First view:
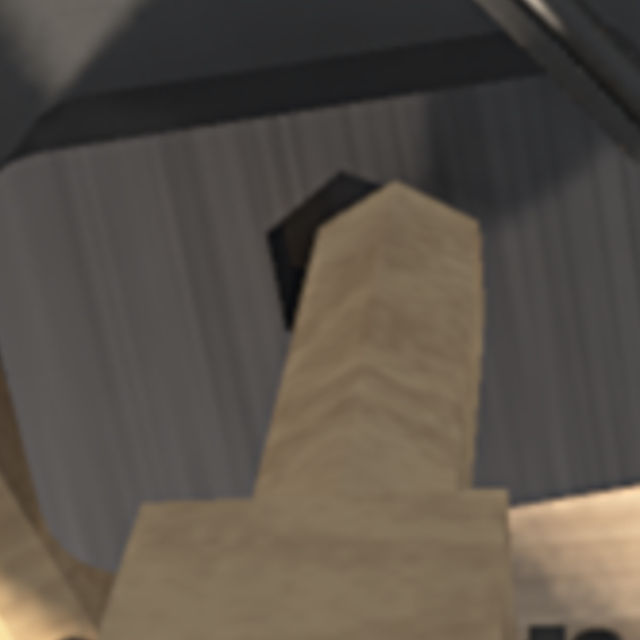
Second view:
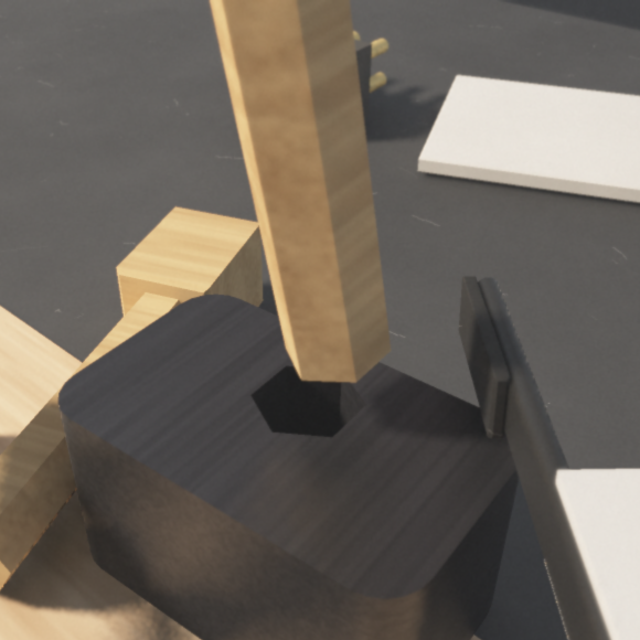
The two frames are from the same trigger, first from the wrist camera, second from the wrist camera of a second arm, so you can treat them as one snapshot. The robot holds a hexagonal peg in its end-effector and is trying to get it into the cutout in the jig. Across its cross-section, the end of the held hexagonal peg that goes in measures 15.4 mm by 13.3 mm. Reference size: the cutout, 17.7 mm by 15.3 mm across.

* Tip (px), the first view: (403, 269)
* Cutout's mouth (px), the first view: (359, 268)
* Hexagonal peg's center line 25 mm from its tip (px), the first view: (385, 383)
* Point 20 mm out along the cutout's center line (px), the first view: (360, 319)
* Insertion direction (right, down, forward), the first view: [-0.13, -0.39, 0.91]
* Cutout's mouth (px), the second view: (308, 399)
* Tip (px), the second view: (337, 349)
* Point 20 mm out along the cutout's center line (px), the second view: (309, 290)
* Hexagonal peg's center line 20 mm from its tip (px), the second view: (317, 232)
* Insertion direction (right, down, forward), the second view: [-0.01, 0.80, 0.60]
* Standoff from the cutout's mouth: 10.7 mm
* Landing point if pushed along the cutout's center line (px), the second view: (335, 405)
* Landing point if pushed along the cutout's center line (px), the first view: (400, 244)
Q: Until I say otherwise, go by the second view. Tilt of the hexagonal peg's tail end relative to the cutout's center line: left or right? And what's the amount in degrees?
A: 9° left
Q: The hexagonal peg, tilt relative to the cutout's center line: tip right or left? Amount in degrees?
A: 9° right
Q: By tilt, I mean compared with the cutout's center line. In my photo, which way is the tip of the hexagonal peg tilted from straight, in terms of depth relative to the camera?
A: Away from the camera
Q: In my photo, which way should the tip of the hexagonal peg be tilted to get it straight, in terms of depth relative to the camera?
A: Toward the camera
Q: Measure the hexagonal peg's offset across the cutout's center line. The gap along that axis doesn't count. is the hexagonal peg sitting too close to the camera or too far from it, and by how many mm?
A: too close to the camera, 1.1 mm
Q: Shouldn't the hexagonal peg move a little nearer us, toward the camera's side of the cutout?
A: No
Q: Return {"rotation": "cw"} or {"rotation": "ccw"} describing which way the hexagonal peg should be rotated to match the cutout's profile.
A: {"rotation": "ccw"}
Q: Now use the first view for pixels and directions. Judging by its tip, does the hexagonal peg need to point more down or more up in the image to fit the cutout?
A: down
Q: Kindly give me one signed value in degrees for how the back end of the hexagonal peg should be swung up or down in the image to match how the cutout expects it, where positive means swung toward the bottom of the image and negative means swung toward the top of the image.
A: -8°
